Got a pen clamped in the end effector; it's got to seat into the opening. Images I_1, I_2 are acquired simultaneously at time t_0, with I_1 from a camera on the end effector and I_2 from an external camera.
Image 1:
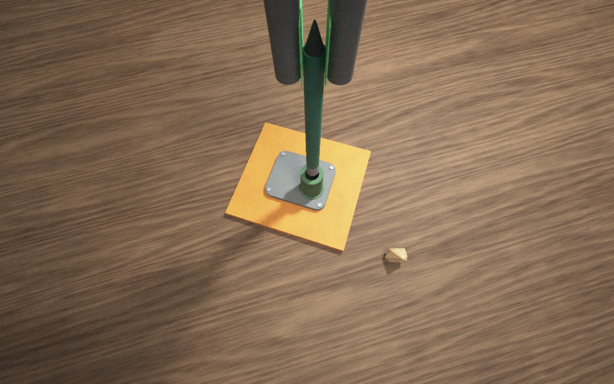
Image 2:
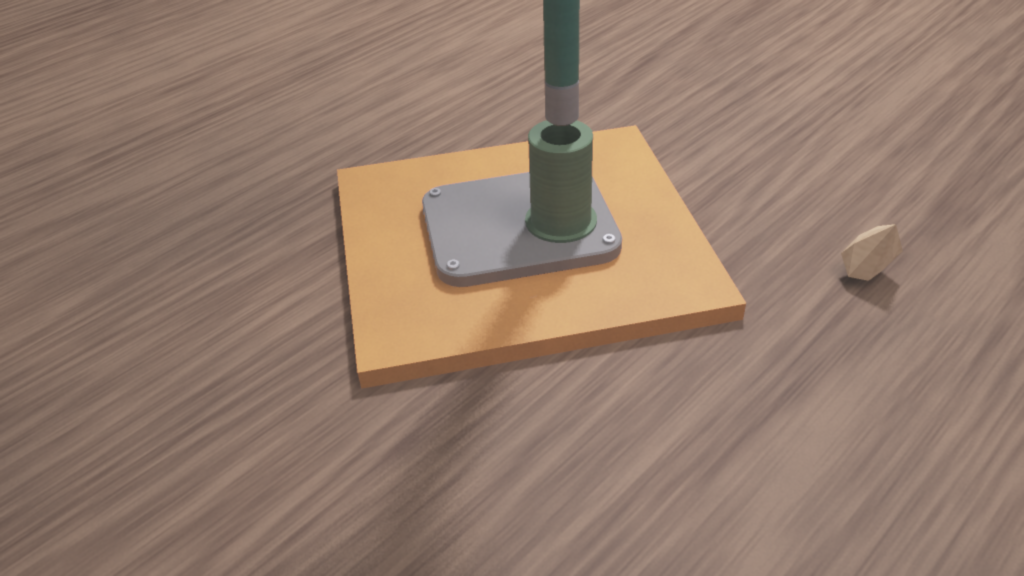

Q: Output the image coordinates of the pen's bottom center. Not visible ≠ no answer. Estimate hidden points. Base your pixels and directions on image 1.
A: (312, 170)
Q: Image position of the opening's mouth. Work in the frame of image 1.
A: (311, 173)
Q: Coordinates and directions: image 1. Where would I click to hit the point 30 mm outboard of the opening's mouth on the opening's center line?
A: (312, 158)
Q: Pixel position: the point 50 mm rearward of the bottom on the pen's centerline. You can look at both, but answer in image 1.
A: (313, 141)
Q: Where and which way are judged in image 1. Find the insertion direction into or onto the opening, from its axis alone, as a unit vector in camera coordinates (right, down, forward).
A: [0.01, 0.36, 0.93]
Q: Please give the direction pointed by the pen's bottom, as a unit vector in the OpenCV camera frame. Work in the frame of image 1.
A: [0.01, 0.35, 0.93]
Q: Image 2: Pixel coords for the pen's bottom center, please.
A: (561, 119)
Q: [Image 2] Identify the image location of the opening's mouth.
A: (560, 134)
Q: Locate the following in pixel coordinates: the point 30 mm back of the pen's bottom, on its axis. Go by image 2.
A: (561, 31)
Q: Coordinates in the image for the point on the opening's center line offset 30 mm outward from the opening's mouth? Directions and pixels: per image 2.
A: (560, 48)
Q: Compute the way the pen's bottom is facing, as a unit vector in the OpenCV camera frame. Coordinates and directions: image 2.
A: [0.04, 0.75, 0.66]
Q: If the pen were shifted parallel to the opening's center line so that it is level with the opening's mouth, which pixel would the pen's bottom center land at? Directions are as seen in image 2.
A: (562, 133)
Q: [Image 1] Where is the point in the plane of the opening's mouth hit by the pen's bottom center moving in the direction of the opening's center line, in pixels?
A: (312, 173)
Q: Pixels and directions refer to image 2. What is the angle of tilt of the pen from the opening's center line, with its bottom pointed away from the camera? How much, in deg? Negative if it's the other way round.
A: 0
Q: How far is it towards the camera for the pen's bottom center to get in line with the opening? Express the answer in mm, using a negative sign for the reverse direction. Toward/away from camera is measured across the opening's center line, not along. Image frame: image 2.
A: 0.5
